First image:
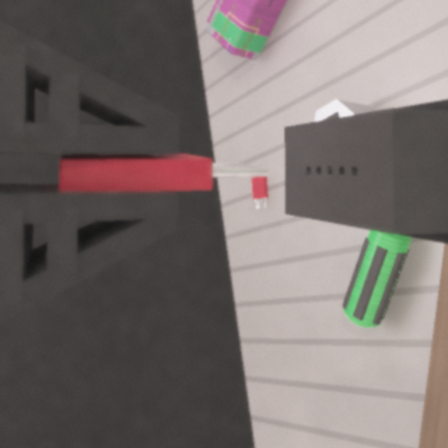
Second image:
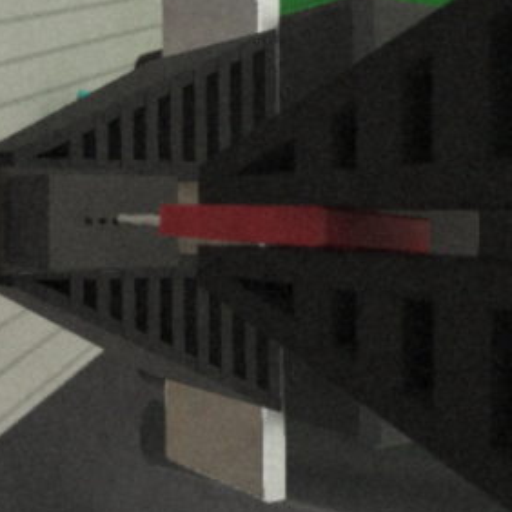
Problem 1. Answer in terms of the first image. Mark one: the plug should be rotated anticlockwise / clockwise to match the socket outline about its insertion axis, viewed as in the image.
anticlockwise

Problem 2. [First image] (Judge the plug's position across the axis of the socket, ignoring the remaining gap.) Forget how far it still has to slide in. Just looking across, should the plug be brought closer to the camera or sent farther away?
closer

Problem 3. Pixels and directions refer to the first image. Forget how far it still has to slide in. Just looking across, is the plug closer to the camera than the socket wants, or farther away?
farther away

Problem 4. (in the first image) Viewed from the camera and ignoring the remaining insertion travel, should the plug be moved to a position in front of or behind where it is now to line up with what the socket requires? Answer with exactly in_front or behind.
in_front

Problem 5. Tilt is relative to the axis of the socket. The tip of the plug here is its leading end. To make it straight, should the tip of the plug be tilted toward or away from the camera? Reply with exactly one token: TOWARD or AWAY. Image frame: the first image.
AWAY

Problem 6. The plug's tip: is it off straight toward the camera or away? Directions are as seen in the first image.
Toward, by 2°.

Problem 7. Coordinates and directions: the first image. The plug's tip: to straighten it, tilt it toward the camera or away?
Away, by 2°.

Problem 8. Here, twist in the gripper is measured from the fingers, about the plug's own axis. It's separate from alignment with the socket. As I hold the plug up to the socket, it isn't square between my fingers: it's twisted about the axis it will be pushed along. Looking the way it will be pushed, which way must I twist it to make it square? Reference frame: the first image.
Counterclockwise

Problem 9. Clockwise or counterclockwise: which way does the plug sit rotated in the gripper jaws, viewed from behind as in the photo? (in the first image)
Clockwise

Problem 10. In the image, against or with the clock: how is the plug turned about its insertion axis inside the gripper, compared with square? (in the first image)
with the clock
